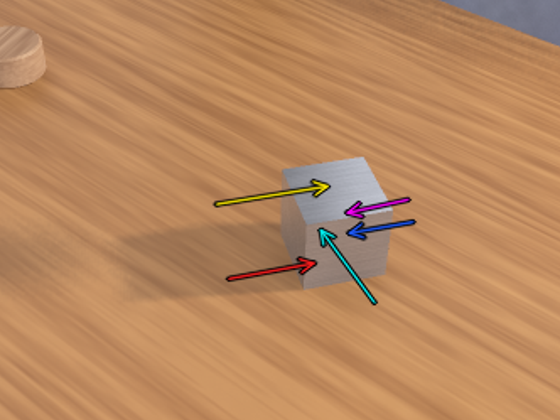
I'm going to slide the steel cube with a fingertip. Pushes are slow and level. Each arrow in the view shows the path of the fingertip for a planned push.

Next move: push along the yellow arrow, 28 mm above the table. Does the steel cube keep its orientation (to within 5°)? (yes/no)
no
